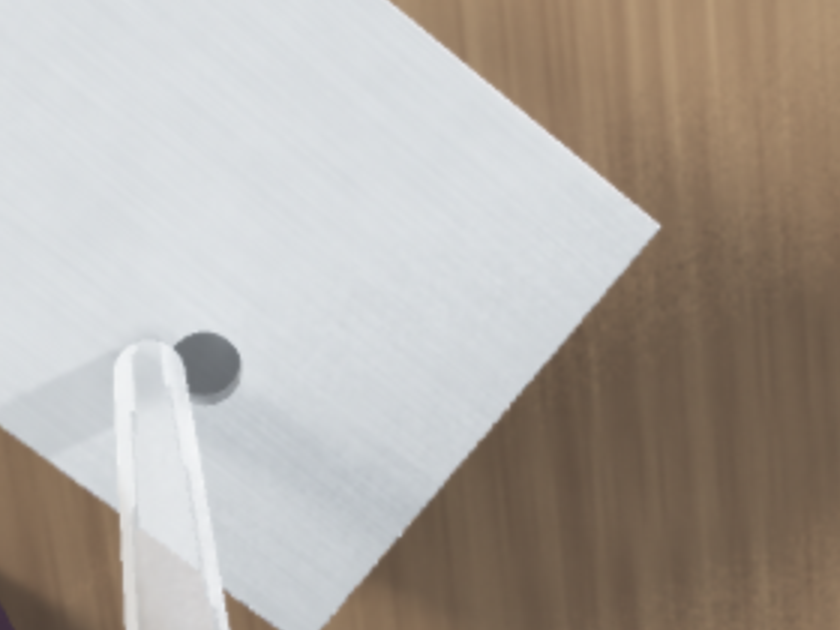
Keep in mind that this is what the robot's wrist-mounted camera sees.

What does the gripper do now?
Swing the held straw's back end 3 deg left and 3 deg up in the image, pivoting on its tip. Move the held straw 7.2 mm right. Then push it straight in.
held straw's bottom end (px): (149, 374)
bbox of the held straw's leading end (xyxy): [113, 340, 184, 408]
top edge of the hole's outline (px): (204, 331)
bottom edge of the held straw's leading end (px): (149, 408)
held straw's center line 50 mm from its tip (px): (163, 509)
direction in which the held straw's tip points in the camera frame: [-0.07, -0.34, 0.94]

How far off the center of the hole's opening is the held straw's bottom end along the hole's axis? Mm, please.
Can't tell exactly when looking along the axis: roughly 0 to 11 mm. A side view would settle it.
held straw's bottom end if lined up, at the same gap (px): (204, 371)
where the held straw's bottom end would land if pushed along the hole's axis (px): (149, 371)
